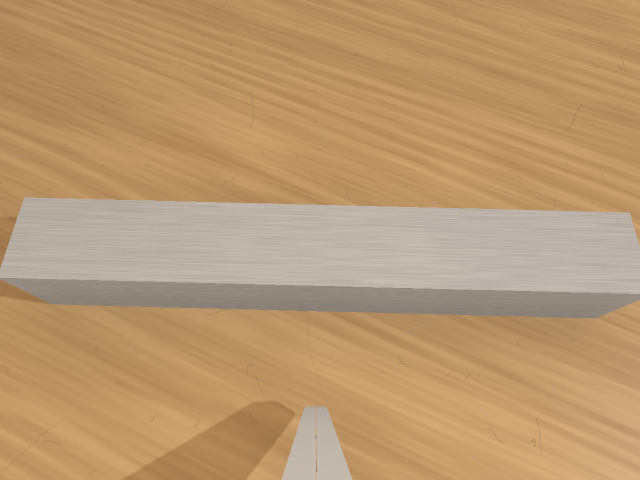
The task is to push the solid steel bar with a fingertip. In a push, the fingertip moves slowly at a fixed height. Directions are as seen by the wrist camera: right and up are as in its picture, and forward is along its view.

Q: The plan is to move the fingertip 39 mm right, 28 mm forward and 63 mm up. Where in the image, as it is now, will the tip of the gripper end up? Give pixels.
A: (416, 223)

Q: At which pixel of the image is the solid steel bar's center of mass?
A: (324, 261)

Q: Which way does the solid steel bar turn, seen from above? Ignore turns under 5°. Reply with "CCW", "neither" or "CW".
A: CCW
